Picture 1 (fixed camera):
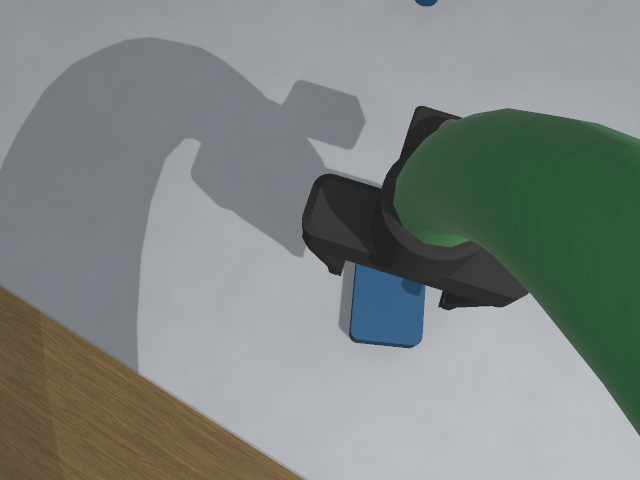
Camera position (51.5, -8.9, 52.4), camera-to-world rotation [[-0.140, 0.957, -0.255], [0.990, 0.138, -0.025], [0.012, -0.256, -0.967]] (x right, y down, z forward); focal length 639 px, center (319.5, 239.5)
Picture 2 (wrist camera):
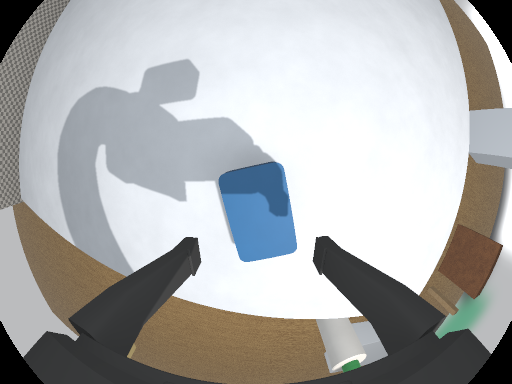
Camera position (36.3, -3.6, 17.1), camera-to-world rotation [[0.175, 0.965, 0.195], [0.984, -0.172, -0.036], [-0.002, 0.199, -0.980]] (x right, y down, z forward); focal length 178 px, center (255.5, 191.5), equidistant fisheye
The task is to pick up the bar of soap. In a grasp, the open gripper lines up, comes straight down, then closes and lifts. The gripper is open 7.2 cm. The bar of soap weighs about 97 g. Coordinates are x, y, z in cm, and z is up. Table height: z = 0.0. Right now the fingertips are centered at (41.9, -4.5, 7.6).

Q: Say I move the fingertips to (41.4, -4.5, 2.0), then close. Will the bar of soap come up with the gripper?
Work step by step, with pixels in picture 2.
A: Open fingertips: (216, 215) and (296, 214)
Their height above the table: 2.0 cm
Way in: clear.
The fingers overlap it by 0.5 cm from their tips.
Width at the pads: 6.0 cm
Once gripped, the pads press on it about 10° from head-on.
Weight: about 97 g
Center of mass: (259, 212), 0.1 cm horizontally from the middle of where it's gripped
The pads can hold that.
Answer: Yes.
